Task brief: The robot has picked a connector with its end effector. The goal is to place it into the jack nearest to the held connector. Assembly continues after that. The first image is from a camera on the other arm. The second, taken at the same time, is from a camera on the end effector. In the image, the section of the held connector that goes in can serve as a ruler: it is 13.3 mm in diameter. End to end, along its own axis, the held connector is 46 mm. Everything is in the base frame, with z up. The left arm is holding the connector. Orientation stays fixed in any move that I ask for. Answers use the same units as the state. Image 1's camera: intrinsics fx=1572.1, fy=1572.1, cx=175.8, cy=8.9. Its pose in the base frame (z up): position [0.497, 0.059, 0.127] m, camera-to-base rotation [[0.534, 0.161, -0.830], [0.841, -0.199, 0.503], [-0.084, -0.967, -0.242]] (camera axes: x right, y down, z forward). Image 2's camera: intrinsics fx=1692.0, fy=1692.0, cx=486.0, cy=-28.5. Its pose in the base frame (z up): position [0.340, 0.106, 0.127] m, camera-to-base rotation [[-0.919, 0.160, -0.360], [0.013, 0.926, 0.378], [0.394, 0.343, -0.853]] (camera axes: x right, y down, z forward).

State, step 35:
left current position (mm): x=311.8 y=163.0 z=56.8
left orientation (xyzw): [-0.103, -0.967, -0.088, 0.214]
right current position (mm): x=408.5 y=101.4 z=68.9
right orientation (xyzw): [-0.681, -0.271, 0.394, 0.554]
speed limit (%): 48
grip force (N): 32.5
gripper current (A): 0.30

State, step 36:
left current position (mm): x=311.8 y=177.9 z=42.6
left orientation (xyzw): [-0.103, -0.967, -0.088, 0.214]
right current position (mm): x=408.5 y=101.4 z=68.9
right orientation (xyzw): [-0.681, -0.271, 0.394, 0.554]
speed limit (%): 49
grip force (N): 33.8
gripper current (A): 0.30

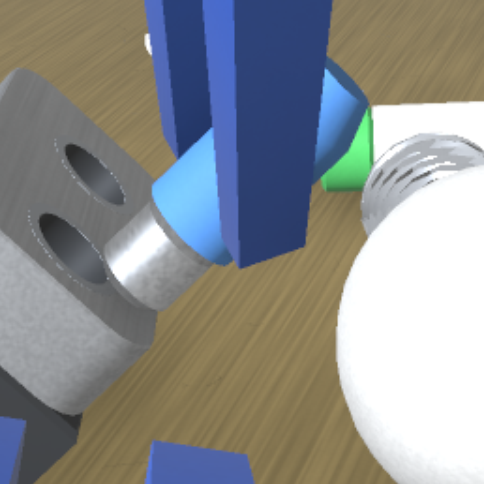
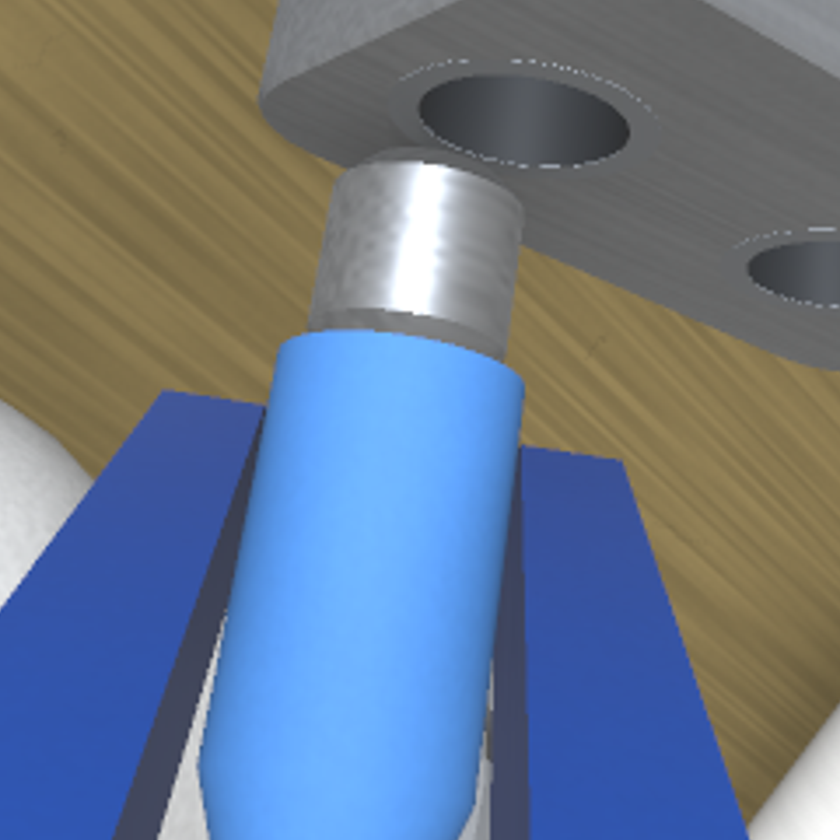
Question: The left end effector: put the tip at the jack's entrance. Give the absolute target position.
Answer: x=307.8 y=171.6 z=49.2

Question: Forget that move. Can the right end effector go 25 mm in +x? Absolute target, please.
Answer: x=433.5 y=101.4 z=68.9
